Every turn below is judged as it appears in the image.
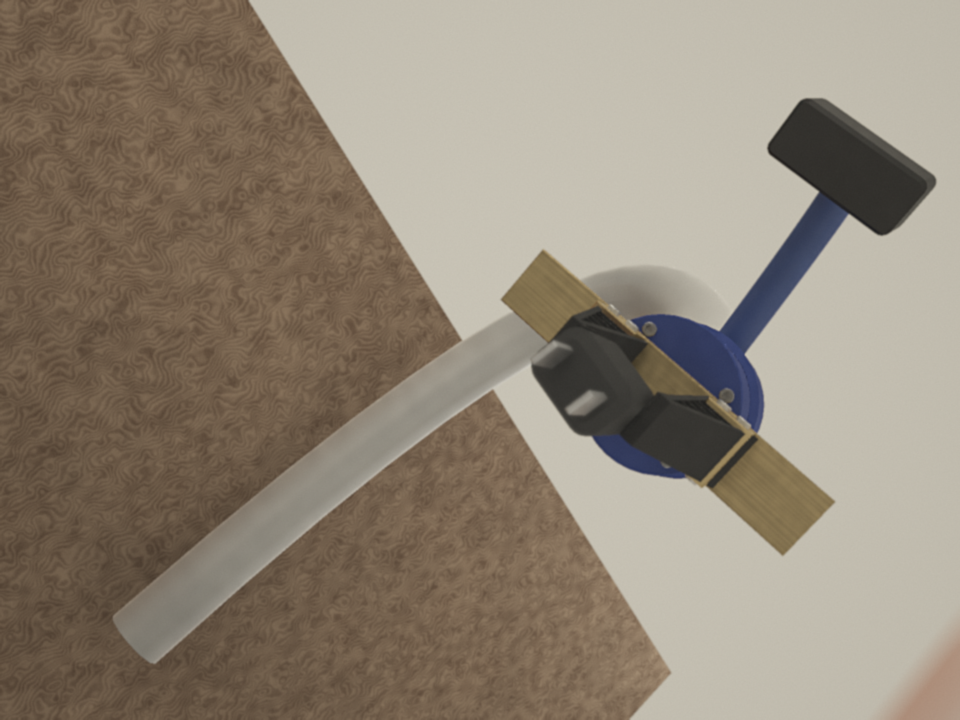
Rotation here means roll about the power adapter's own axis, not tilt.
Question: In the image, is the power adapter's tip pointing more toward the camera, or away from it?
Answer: toward
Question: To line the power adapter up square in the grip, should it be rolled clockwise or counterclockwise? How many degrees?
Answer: 12° counterclockwise
